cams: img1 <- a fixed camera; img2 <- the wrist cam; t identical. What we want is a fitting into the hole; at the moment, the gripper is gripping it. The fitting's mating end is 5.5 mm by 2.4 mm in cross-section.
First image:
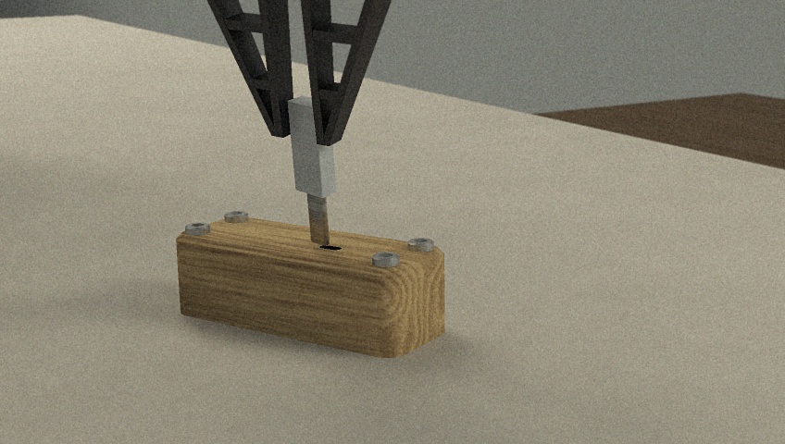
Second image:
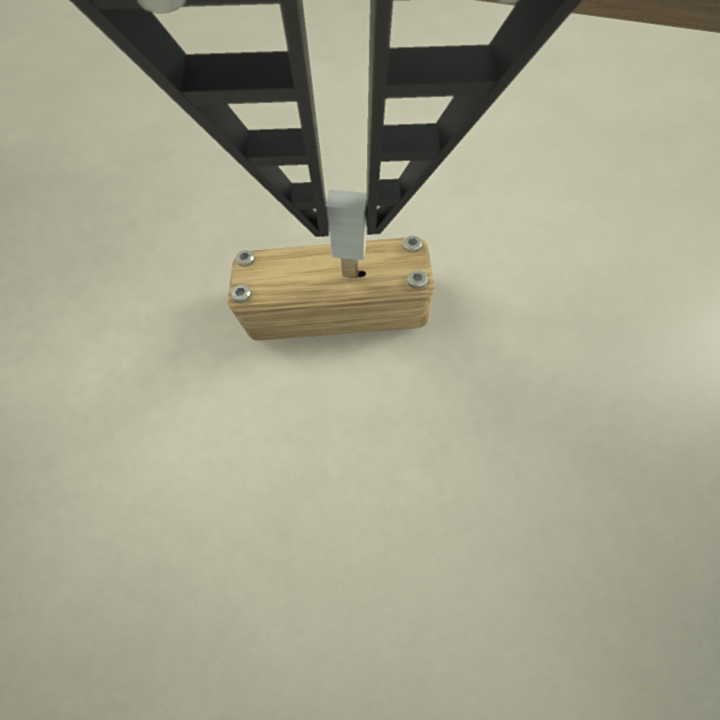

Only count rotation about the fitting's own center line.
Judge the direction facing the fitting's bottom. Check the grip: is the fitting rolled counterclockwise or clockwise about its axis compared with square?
counterclockwise
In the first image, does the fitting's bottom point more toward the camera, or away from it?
away
